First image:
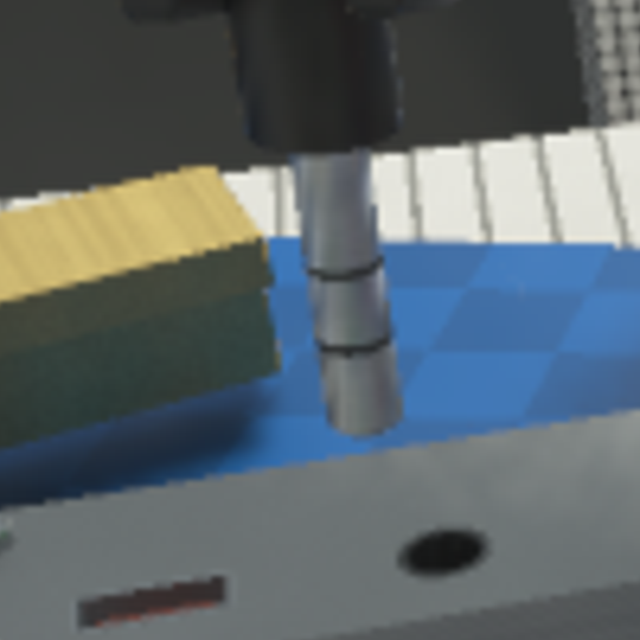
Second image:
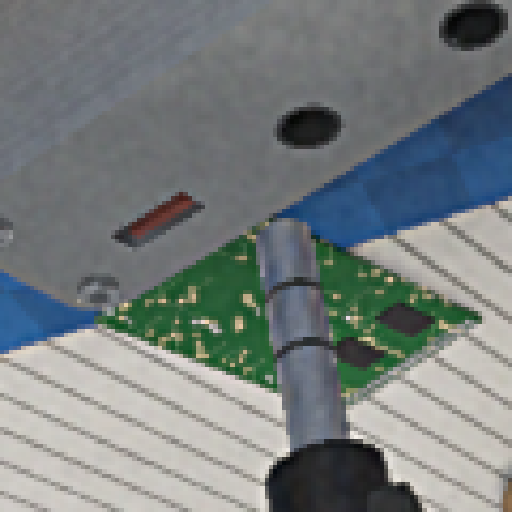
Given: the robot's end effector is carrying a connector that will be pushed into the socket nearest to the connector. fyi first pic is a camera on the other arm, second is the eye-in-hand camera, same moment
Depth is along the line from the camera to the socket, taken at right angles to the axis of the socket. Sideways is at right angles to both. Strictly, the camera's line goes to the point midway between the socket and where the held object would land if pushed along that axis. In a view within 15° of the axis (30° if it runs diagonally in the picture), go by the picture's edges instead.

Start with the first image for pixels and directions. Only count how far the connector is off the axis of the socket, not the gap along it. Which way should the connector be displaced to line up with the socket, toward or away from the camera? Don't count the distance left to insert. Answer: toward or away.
toward
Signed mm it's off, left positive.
4.3 mm
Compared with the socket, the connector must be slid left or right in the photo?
Right
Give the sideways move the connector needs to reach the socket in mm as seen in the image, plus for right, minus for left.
+4.3 mm
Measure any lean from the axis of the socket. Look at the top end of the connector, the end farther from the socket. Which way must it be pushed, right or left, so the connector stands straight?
Left
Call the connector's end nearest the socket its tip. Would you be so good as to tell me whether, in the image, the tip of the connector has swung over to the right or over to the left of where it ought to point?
It has swung 3° over to the left.
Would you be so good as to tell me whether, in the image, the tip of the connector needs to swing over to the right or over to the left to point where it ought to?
It needs to swing 3° over to the right.
